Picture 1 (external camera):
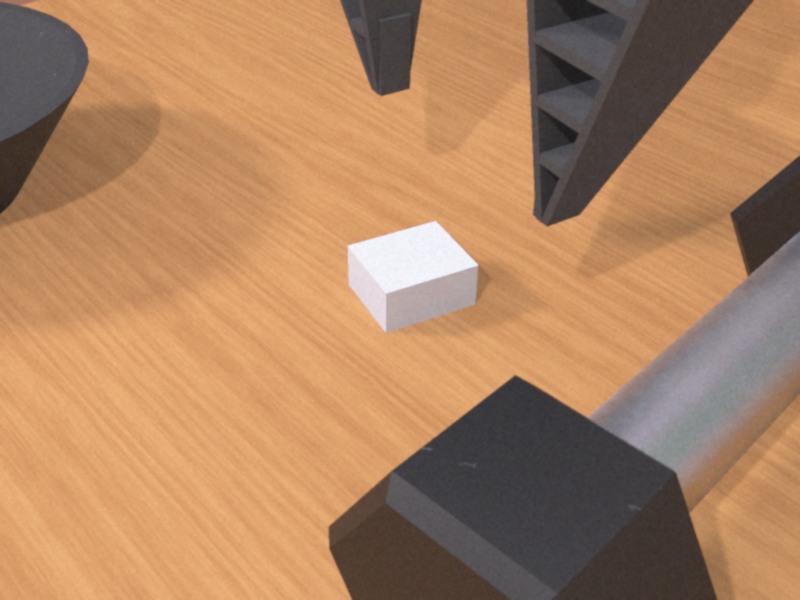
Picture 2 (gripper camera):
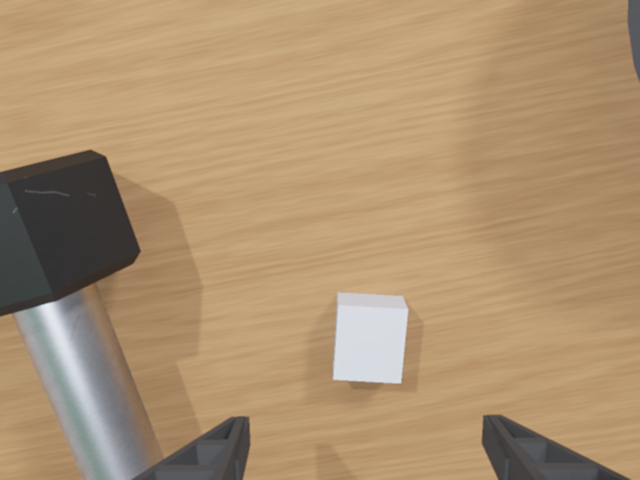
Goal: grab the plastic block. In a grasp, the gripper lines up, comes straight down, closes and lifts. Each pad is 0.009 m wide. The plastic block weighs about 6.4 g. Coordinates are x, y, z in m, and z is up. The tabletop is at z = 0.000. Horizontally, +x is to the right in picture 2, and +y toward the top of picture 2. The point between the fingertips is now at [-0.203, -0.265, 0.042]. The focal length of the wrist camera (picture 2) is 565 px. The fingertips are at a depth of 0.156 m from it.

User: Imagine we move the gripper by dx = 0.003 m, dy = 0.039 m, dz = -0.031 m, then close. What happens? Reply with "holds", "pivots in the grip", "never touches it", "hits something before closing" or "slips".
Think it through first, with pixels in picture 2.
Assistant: Open fingertips: [269, 263] and [473, 260]
Their height above the table: 0.011 m
Way in: clear.
Between the pads: nothing. They close 0.009 m to the side of it.
Answer: never touches it

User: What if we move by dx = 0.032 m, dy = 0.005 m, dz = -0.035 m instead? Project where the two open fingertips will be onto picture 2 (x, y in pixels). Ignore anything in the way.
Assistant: [359, 358] and [551, 356]

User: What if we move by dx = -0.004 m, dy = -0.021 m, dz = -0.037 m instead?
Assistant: [254, 425] and [438, 424]
